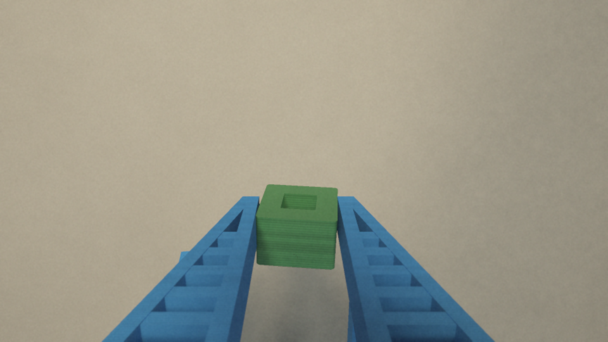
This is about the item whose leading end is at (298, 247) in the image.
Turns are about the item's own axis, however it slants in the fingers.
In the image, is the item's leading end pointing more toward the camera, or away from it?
Away
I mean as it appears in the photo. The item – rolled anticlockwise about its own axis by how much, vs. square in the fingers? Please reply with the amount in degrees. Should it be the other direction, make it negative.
-5
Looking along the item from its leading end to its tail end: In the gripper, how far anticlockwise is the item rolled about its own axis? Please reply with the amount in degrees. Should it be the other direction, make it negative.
5
